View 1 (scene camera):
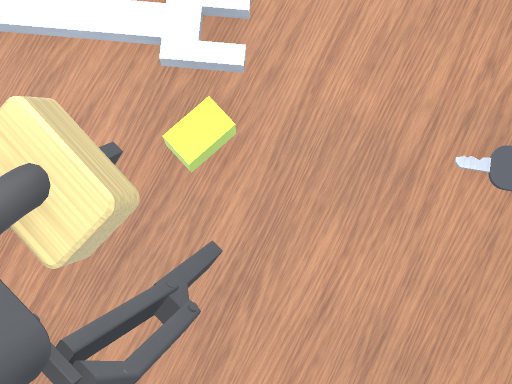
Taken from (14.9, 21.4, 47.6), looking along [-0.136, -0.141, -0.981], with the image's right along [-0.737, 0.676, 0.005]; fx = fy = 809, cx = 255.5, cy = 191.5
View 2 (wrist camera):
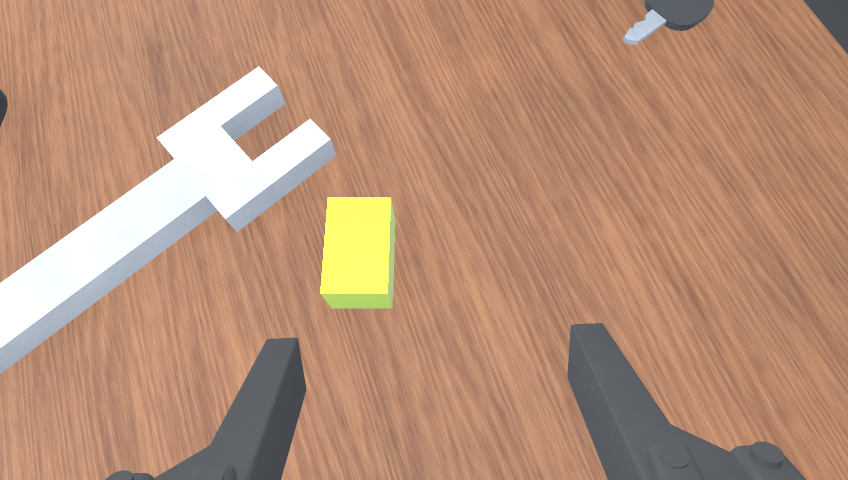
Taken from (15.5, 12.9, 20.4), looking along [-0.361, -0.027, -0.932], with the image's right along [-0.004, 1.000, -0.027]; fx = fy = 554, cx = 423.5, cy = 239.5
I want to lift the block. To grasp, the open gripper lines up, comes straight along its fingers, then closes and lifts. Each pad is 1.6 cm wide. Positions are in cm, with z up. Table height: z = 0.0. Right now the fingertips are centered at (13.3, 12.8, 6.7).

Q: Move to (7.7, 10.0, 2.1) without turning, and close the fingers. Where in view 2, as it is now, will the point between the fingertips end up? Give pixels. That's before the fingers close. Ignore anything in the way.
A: (357, 221)

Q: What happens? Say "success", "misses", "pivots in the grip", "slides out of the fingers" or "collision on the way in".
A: success

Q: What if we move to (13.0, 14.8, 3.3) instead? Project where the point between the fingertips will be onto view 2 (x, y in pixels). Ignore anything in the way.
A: (503, 368)

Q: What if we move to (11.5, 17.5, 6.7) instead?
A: (621, 288)

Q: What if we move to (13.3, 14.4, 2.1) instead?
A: (486, 381)

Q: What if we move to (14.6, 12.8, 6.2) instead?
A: (435, 417)
